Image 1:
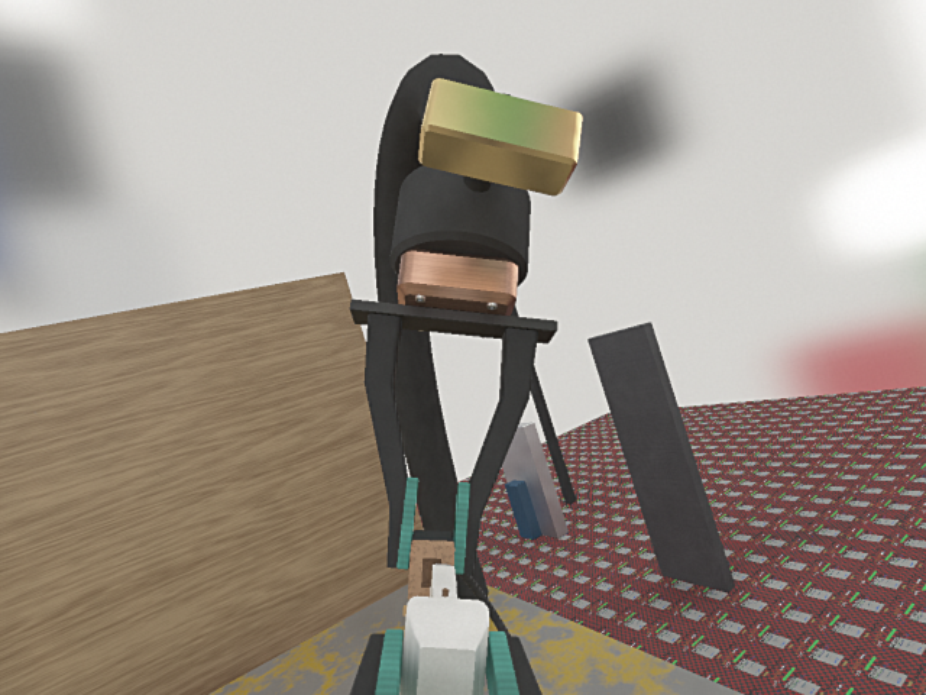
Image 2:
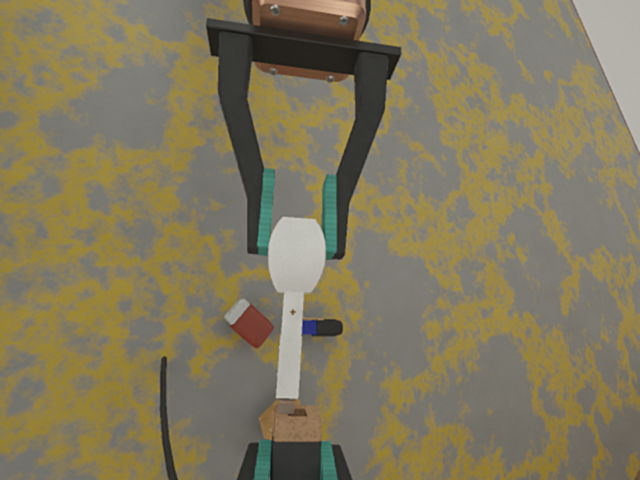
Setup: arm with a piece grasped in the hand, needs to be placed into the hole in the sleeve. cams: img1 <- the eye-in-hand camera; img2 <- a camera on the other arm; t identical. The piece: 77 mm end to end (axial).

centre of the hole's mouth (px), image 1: [431, 573]
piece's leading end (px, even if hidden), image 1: [442, 576]
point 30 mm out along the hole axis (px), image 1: [431, 601]
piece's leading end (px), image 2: [285, 410]
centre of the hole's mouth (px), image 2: [296, 412]
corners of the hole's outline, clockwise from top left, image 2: [286, 408], [304, 408], [307, 416], [288, 416]
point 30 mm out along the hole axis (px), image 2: [300, 333]
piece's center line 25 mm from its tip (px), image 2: [290, 344]
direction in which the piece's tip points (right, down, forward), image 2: [-0.05, 0.98, -0.20]
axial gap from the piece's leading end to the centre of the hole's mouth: 0.2 mm
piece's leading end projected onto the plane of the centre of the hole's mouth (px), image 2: [285, 411]
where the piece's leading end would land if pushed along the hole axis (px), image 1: [442, 576]

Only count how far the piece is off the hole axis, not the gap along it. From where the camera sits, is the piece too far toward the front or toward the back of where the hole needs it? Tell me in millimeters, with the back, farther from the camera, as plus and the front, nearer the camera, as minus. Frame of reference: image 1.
+1.5 mm

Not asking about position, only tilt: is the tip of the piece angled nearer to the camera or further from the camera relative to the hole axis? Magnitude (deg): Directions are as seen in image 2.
0 degrees
